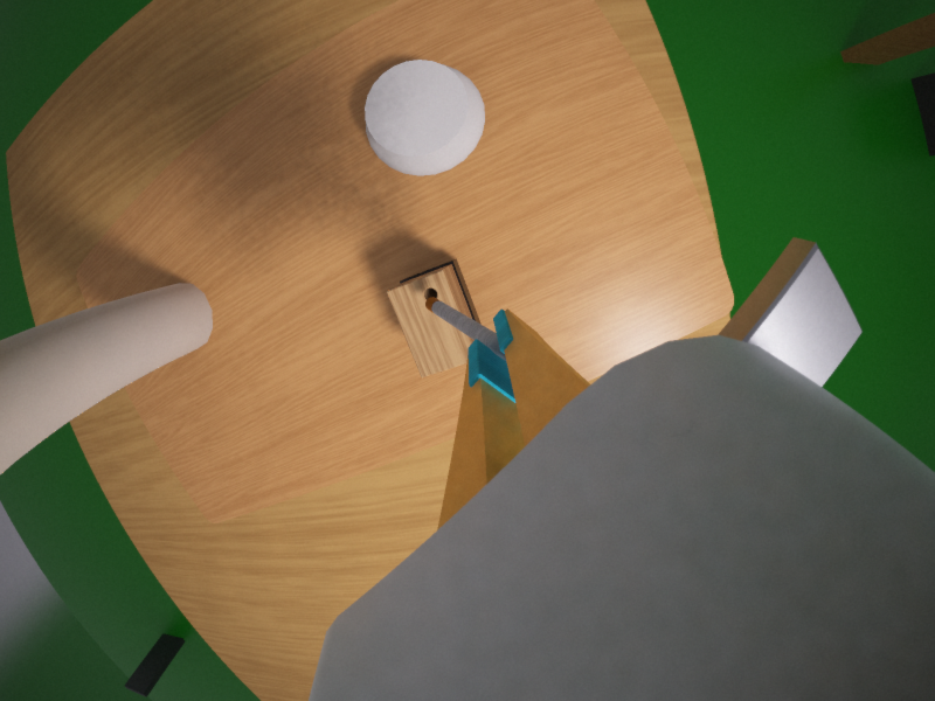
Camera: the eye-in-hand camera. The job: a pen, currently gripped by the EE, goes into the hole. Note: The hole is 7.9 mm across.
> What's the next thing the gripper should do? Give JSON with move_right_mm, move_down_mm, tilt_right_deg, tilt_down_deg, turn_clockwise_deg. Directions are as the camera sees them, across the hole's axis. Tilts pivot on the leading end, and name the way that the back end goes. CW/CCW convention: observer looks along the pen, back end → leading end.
{"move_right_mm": -3.5, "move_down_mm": -1.9, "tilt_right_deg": -32, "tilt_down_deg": -5, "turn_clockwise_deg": 0}
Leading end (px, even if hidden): [431, 303]
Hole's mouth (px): [430, 294]
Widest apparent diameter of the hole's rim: 13 px
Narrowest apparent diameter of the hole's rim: 13 px
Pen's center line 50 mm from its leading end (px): [474, 330]
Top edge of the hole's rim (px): [430, 288]

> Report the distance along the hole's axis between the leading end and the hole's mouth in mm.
Hard to tell from nearly end-on: probably 0 to 23 mm. A look from the side would help.
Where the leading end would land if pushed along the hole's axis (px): [436, 298]
